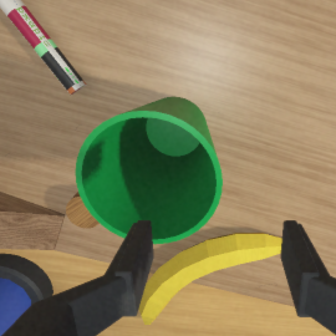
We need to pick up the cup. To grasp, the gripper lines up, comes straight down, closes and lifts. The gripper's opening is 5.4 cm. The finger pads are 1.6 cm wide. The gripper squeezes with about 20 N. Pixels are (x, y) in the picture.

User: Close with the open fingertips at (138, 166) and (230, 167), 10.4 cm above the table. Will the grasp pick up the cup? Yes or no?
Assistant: Yes
